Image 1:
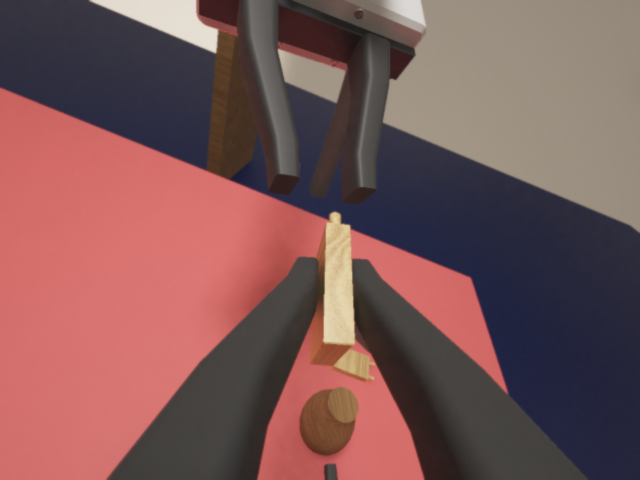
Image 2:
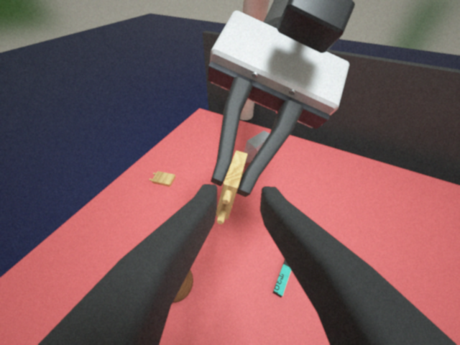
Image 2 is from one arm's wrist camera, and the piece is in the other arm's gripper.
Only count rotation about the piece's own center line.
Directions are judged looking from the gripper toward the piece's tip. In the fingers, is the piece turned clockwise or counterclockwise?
clockwise
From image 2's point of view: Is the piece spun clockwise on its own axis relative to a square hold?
no
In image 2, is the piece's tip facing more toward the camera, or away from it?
toward
